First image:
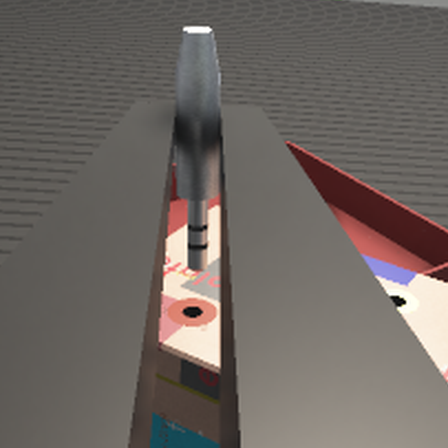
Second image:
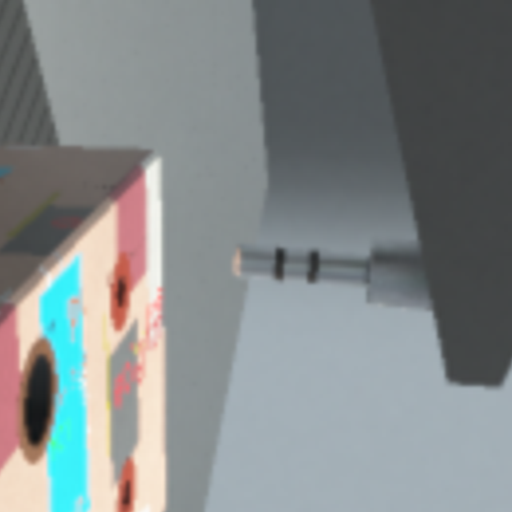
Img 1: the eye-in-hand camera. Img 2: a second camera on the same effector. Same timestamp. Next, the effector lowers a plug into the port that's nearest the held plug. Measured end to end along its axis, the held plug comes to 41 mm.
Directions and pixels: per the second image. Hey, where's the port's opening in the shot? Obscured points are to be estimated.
[120, 291]
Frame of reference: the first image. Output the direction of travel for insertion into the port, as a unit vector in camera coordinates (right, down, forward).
[-0.08, 0.92, 0.38]
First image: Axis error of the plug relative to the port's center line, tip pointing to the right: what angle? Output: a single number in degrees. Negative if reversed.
2
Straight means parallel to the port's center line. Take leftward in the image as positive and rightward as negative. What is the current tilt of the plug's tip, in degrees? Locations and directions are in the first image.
-2°
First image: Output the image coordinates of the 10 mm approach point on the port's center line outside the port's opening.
[194, 265]
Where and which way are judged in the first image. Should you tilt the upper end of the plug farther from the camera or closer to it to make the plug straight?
closer
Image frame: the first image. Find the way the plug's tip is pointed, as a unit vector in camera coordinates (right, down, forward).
[-0.04, 0.95, 0.31]
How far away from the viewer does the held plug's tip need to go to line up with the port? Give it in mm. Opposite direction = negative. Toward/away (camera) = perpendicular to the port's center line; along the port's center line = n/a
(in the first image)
7.8
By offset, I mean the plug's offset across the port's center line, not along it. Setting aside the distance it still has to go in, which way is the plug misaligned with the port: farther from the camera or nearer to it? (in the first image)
Nearer
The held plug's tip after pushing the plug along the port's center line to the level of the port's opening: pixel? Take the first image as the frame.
[194, 337]
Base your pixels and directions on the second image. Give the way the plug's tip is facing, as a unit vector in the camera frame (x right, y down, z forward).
[-0.98, -0.09, 0.16]
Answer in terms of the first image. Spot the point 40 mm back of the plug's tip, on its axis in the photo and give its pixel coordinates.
[197, 38]
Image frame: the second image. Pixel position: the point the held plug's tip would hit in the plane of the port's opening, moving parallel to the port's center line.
[108, 253]
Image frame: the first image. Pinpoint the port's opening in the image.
[192, 312]
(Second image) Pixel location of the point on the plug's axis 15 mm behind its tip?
[379, 271]
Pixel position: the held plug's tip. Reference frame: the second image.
[235, 260]
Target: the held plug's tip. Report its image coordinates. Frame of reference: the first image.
[197, 268]
